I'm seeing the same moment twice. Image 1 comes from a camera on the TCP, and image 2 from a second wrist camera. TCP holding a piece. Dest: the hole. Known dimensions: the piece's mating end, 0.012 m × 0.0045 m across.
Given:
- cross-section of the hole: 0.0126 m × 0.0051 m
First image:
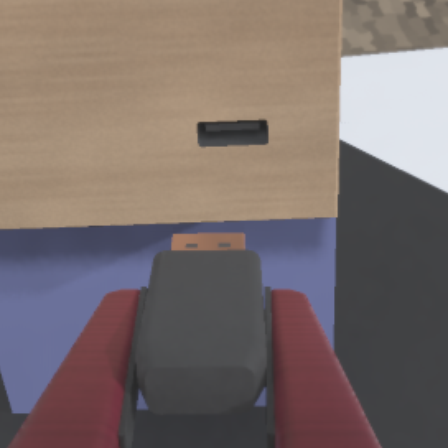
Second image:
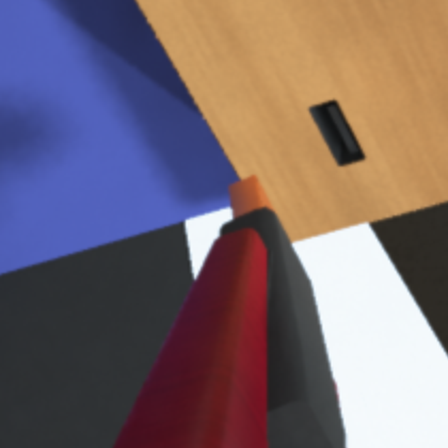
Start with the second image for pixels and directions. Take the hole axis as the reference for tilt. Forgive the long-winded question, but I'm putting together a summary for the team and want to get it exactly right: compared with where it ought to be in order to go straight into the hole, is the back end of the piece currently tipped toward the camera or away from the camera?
Toward

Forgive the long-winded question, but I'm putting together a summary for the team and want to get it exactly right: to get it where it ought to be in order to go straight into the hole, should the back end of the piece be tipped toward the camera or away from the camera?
Away

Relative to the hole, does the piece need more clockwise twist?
No.

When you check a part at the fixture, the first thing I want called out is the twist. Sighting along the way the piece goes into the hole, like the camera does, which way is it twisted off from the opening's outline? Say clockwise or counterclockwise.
clockwise

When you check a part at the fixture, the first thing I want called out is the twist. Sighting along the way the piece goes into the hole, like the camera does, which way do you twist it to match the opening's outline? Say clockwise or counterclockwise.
counterclockwise

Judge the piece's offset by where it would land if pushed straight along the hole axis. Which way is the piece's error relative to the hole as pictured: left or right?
Left

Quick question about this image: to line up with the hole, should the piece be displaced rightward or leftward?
It should be displaced rightward.

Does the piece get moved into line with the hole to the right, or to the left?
right

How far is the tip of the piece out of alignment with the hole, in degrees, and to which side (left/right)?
14 degrees, left

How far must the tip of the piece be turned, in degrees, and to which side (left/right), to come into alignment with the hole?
14 degrees, right

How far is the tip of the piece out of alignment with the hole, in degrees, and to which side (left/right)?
14 degrees, left
